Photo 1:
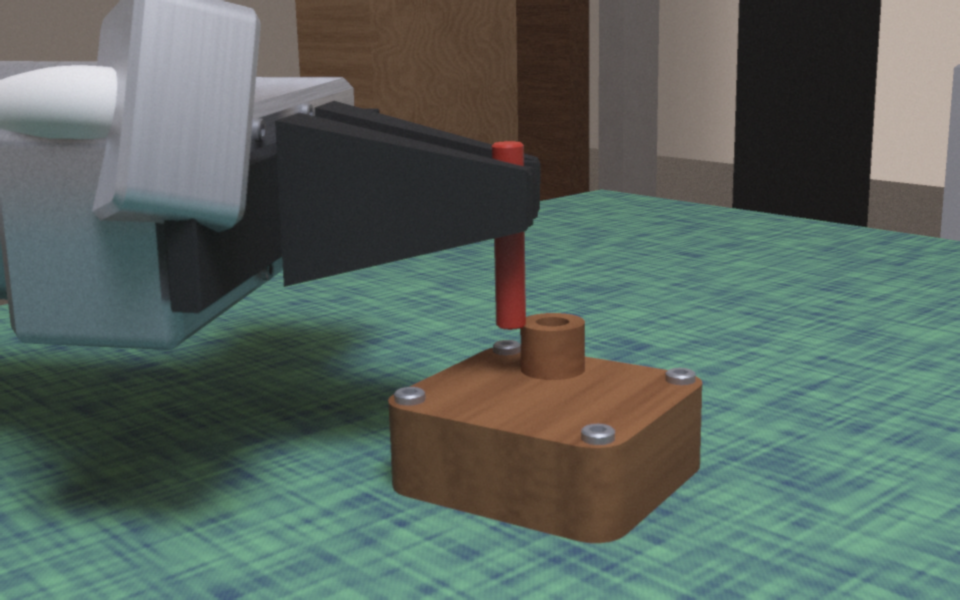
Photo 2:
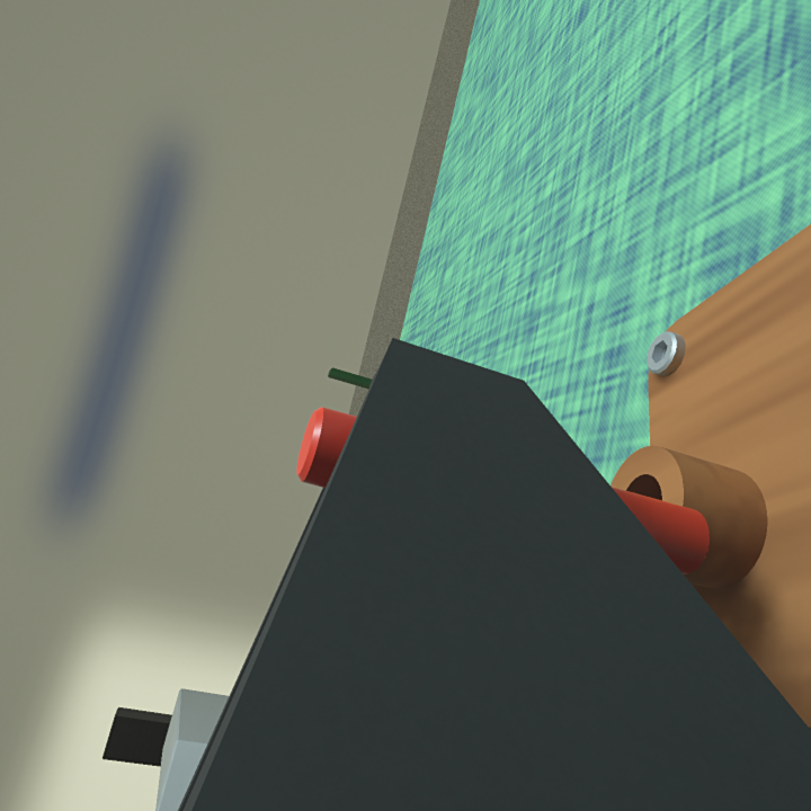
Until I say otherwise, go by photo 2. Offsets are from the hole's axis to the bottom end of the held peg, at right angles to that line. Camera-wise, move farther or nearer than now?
Farther

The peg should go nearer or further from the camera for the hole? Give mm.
Further, 10.1 mm.

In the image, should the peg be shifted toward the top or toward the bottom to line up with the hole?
Toward the top

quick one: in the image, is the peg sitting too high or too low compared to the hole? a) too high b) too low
b

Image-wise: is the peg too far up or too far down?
Too far down
